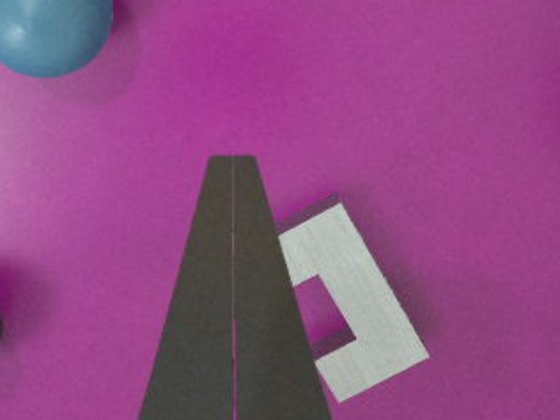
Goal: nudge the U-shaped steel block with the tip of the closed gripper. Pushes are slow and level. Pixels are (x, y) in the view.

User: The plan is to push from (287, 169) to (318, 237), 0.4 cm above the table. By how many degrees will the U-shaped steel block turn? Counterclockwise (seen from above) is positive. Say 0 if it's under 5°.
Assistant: 0

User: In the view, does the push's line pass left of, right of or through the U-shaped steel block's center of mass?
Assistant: Through it

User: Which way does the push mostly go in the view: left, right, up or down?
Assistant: down
